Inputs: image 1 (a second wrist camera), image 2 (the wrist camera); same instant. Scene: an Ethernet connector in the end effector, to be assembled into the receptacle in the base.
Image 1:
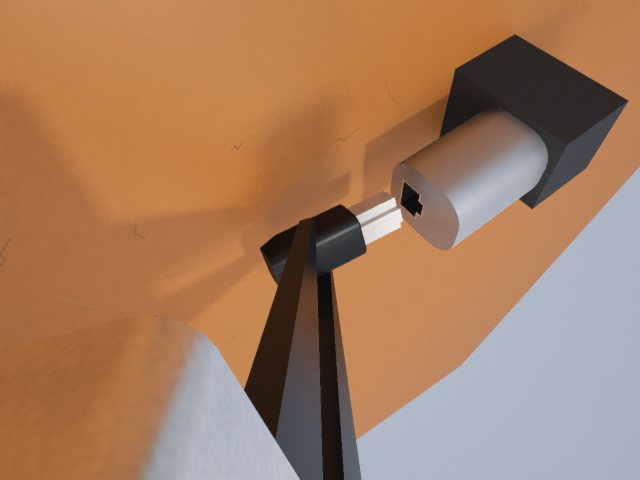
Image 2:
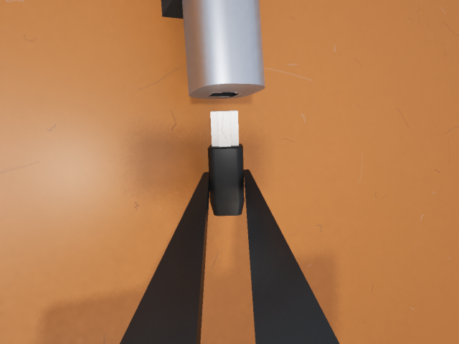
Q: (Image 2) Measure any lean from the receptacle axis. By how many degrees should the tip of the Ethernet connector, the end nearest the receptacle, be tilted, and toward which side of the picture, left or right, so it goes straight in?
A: 2° to the left
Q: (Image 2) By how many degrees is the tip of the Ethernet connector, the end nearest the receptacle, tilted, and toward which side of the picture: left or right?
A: 2° to the right
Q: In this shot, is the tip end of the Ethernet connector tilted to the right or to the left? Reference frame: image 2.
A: It's tilted to the right.
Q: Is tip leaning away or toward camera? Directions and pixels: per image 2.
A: toward
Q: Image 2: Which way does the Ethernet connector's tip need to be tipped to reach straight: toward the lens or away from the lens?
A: Away from the lens, by 9°.
